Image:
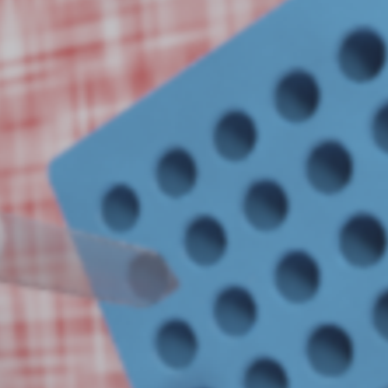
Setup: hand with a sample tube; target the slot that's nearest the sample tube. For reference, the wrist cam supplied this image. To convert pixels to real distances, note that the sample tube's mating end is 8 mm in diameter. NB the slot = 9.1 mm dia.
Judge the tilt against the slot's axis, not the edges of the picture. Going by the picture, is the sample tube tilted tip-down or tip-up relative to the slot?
tip-down
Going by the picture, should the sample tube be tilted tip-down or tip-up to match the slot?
tip-up
